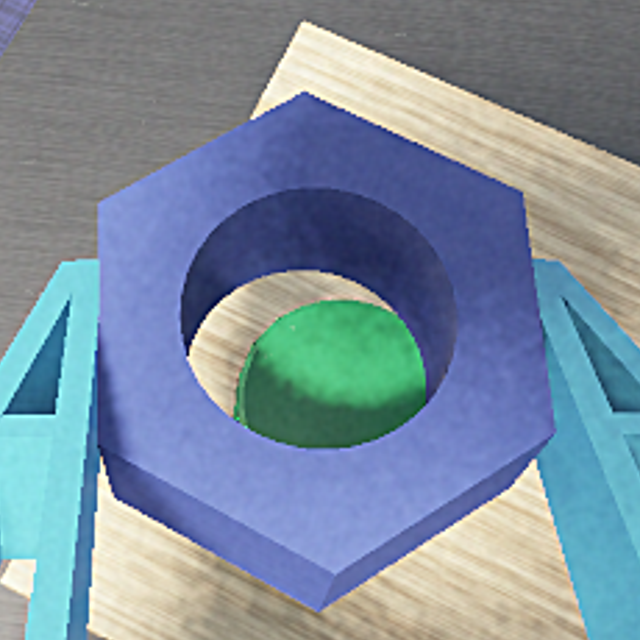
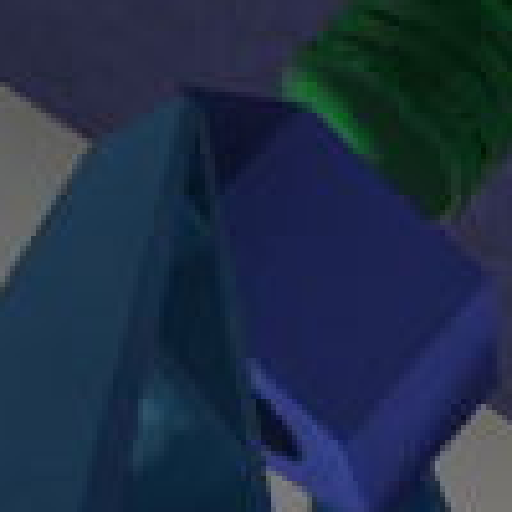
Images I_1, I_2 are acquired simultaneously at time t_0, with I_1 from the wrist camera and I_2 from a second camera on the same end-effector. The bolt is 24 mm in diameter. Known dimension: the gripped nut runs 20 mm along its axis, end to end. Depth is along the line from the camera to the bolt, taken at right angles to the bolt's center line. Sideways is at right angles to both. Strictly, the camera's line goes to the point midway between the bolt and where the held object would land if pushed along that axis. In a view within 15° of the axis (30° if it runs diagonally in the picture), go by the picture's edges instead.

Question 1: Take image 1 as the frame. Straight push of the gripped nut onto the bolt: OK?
Not yet. Move the gripped nut 4.6 mm to the right and 1.9 mm further from the camera. Then slide it straight on.
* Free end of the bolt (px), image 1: (346, 401)
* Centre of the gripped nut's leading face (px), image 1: (305, 382)
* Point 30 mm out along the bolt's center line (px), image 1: (382, 313)
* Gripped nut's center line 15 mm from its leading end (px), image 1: (314, 333)
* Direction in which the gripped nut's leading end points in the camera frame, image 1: [0.01, 0.44, 0.90]
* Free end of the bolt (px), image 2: (364, 143)
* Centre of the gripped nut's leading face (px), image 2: (340, 230)
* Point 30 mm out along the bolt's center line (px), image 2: (170, 352)
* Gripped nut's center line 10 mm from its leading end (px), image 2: (276, 299)
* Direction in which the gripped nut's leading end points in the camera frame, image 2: [0.68, -0.68, 0.27]
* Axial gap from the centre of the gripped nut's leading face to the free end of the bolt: 7.9 mm
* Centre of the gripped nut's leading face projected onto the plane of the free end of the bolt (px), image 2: (387, 178)
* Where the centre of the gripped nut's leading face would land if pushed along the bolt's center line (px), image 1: (299, 402)
